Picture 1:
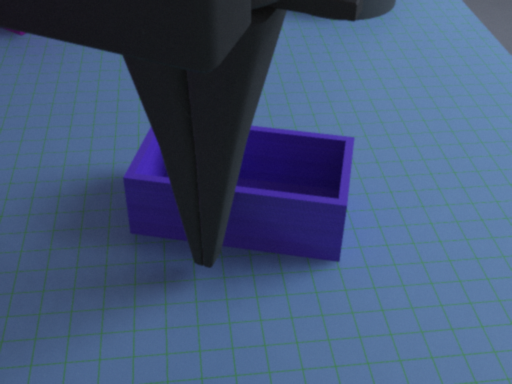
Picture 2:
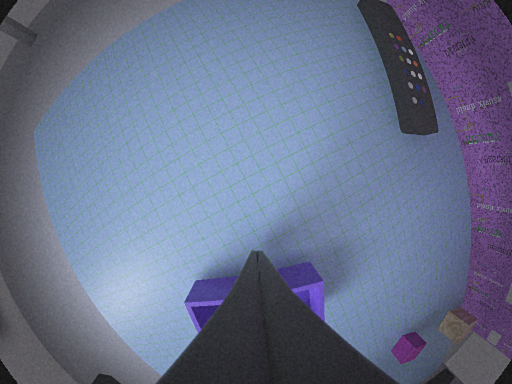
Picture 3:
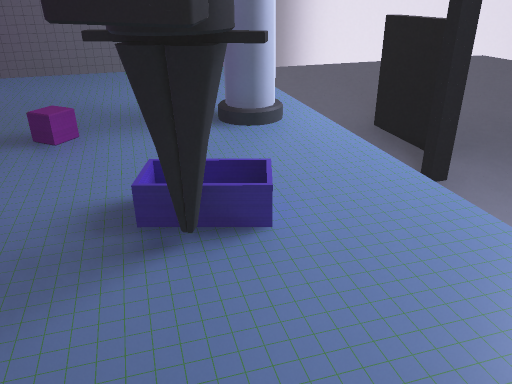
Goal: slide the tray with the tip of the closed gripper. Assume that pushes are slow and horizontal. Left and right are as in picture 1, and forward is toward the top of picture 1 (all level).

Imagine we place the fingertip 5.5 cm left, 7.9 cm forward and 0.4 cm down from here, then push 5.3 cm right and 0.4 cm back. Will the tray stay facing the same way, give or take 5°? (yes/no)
no

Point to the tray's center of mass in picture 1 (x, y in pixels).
(243, 190)
